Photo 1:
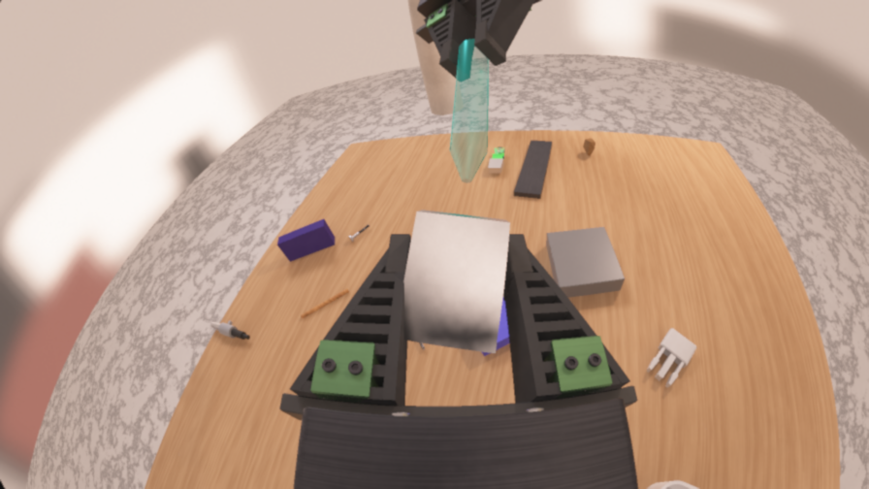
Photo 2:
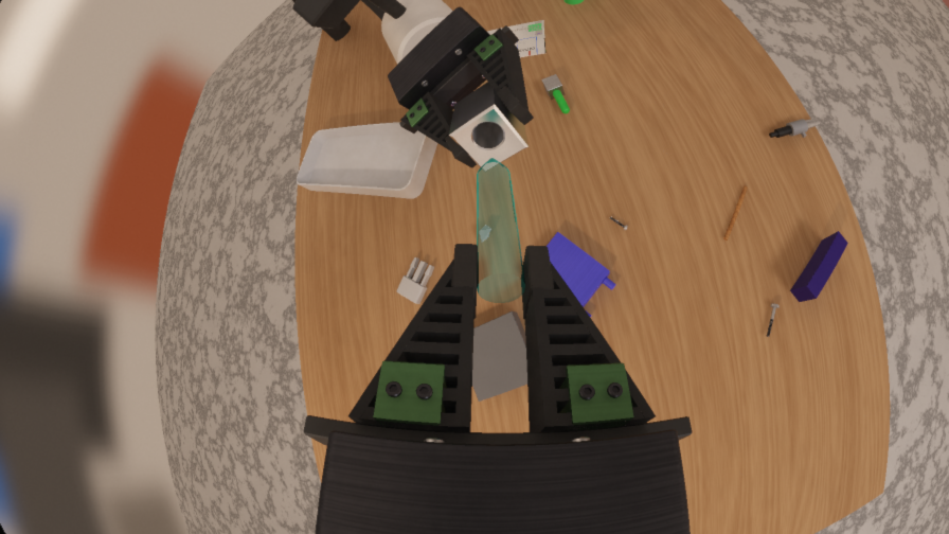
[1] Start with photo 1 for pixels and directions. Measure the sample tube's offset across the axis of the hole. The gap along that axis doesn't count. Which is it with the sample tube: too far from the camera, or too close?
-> Too far from the camera, 4 mm.
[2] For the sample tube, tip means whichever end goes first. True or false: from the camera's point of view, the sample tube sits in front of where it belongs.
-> False
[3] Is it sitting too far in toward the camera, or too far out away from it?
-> Too far out away from it
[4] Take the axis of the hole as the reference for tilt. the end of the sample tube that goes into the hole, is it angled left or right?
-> right
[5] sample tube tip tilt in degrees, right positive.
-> 3
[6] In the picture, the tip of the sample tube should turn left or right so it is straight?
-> left
